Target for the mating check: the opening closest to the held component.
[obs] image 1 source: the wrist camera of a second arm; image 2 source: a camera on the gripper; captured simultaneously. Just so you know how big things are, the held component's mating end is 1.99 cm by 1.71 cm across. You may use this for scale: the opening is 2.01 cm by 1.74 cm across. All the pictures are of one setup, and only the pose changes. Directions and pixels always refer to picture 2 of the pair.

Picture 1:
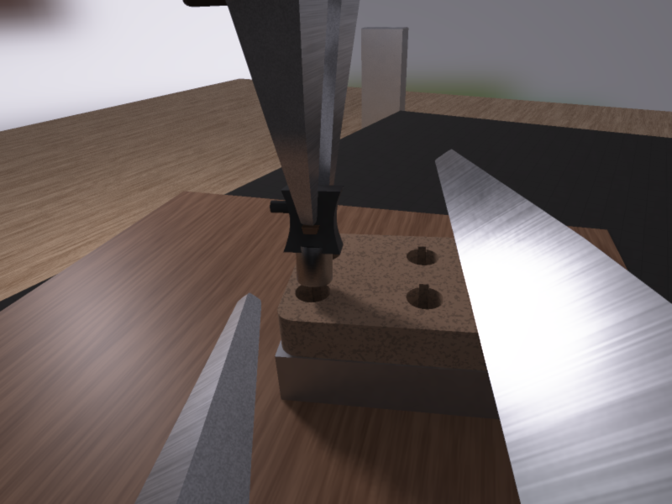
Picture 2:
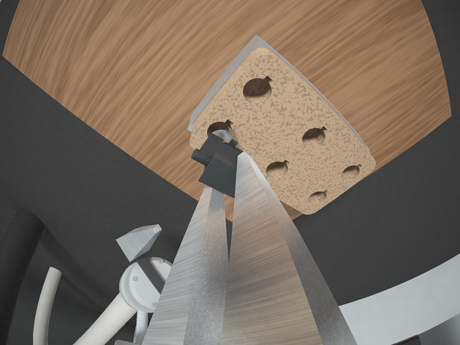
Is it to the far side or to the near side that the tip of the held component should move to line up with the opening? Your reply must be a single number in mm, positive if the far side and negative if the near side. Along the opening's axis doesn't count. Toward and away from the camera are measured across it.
-1.7
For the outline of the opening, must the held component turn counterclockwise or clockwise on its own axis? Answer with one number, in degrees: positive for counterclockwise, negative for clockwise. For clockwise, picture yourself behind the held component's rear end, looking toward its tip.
-2
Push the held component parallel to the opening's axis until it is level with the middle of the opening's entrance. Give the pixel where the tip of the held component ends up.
(220, 135)

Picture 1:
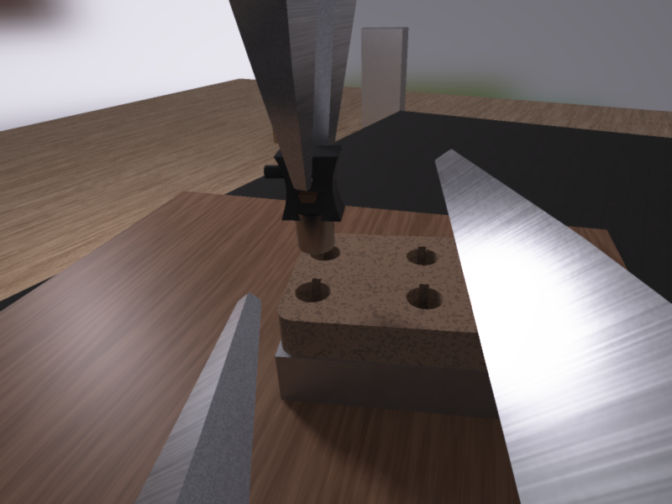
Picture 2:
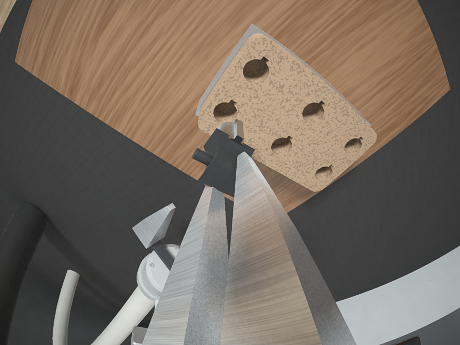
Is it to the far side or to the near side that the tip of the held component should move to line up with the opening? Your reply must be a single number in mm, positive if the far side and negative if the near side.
-0.9
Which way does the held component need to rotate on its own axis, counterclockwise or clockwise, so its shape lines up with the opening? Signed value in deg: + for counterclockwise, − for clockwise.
0
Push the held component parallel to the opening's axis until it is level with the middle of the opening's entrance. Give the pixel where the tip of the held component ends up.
(229, 114)

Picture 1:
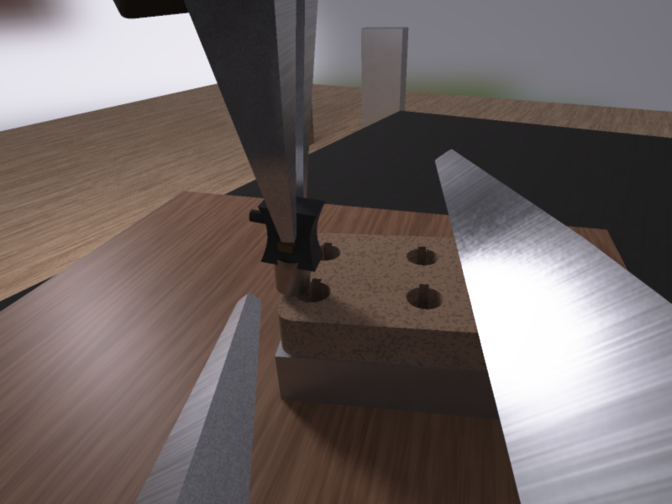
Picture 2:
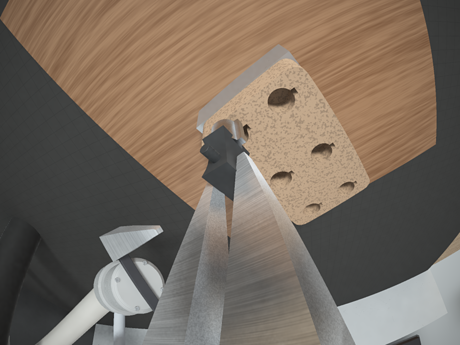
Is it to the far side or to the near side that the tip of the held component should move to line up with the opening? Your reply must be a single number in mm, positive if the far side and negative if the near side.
7.6
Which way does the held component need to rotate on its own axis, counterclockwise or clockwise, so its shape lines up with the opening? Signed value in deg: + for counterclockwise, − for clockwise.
6
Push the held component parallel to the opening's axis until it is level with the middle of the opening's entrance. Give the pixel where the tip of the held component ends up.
(224, 127)

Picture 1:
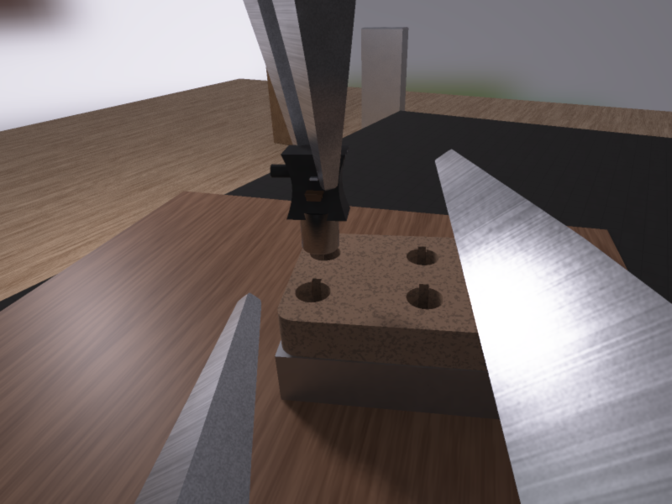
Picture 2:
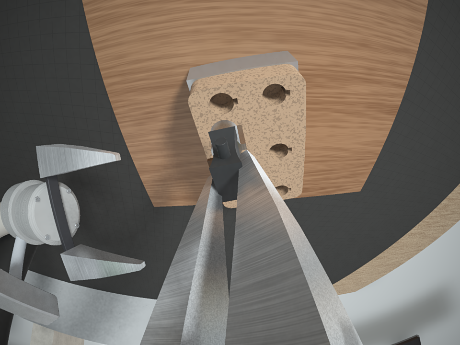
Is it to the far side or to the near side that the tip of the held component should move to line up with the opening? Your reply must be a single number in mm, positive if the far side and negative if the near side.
-5.2
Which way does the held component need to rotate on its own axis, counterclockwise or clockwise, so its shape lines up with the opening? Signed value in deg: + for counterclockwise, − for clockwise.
0
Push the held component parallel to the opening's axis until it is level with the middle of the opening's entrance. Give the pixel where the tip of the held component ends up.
(223, 110)

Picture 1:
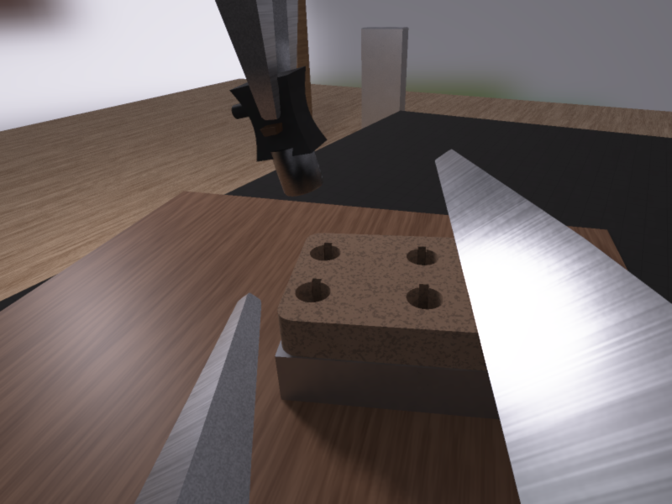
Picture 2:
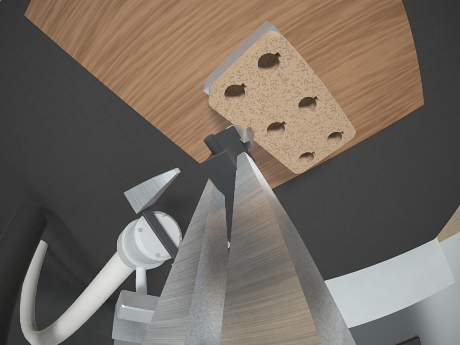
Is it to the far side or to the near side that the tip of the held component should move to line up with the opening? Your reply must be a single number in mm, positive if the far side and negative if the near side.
-2.4
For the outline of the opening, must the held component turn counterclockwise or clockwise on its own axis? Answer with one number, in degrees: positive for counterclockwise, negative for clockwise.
15
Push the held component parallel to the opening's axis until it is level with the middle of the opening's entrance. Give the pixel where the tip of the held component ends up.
(232, 96)
